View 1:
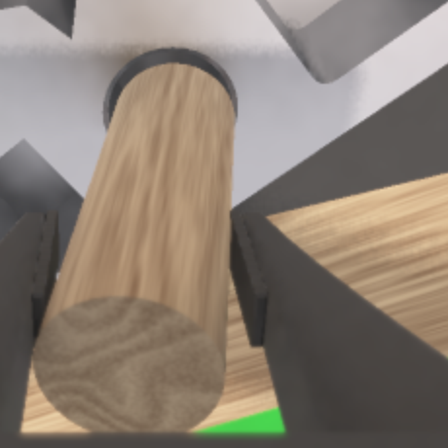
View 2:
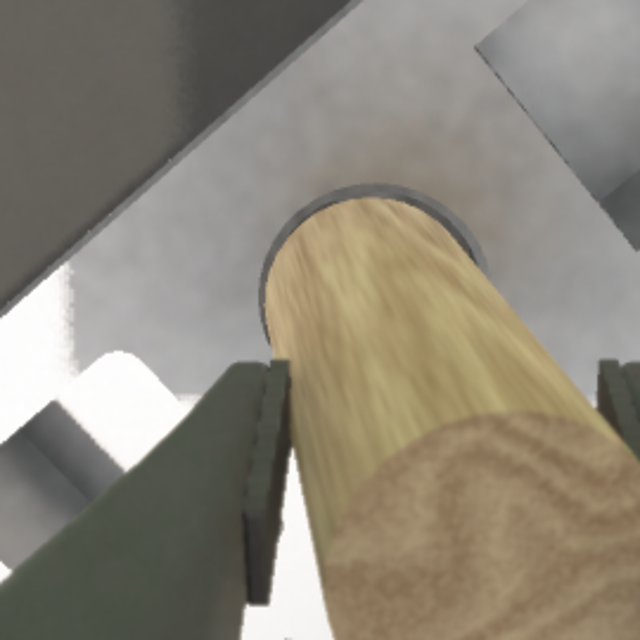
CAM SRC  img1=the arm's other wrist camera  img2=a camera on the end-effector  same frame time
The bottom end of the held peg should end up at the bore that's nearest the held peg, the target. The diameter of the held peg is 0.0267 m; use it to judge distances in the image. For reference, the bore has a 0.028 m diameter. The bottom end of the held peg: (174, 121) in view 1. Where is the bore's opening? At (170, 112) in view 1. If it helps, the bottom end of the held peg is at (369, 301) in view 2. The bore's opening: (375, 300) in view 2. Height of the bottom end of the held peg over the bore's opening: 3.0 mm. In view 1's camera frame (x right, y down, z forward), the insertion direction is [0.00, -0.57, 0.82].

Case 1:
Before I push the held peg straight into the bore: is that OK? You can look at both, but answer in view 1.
Not yet. Tilt the held peg's back end 8° right, pivoting on its tip. Move the held peg 0.0007 m left and 0.0007 m closer to the camera. Then slide it straight in.
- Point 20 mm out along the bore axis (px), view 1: (175, 153)
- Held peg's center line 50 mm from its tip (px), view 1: (151, 243)
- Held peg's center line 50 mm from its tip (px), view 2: (432, 432)
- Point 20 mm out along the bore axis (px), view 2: (373, 342)
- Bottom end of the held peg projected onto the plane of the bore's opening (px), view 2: (369, 296)
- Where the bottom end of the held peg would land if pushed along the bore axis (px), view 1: (173, 115)
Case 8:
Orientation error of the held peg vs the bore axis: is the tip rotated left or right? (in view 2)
Left
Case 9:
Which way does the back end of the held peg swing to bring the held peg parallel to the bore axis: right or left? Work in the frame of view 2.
Left
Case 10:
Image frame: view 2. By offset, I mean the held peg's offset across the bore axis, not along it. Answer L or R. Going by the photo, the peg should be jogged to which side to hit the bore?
R
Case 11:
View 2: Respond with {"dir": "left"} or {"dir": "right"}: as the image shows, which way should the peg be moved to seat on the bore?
{"dir": "right"}
